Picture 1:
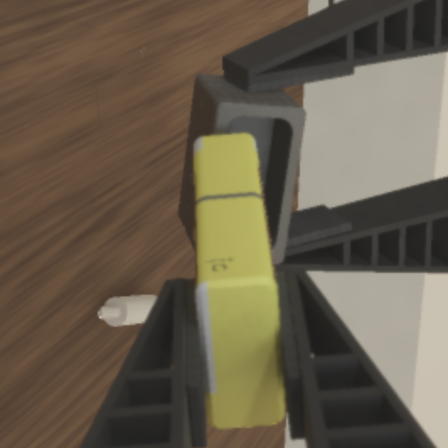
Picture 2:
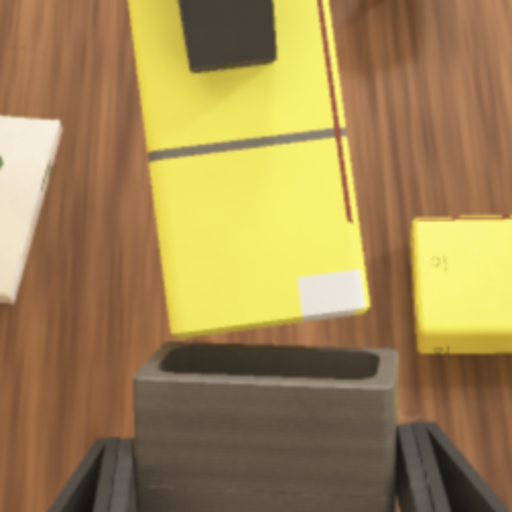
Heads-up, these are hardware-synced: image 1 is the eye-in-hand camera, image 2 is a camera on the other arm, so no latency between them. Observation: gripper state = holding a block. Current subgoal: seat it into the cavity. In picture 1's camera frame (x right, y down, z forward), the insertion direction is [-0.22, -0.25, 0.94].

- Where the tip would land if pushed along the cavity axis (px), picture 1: [224, 188]
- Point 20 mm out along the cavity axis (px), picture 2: [269, 227]
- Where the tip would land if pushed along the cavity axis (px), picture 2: [269, 350]
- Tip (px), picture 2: [269, 324]

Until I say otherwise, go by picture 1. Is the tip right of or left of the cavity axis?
Left
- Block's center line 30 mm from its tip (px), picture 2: [243, 128]
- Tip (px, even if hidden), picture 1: [228, 195]

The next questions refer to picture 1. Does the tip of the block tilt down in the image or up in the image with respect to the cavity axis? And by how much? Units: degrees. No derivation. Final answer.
Up, 7 deg

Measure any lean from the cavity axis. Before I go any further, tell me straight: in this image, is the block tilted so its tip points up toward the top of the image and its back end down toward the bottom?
Yes
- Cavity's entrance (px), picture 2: [269, 362]

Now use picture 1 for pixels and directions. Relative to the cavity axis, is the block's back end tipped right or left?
Left

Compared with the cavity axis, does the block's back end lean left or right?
Left

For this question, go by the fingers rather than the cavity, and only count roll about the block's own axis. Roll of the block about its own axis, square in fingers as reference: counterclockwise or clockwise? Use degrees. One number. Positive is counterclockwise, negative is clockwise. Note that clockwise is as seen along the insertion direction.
0
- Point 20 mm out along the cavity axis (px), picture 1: [276, 221]
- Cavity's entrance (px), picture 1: [251, 186]

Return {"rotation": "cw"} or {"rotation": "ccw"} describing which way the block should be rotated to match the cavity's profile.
{"rotation": "cw"}

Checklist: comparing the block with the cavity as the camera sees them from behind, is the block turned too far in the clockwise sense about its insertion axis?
No
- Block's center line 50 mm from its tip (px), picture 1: [240, 340]
